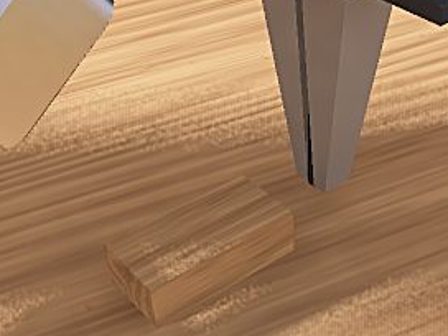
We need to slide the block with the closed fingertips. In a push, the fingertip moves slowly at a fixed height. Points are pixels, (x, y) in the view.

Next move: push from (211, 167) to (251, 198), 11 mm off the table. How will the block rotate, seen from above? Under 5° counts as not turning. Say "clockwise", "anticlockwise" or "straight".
clockwise
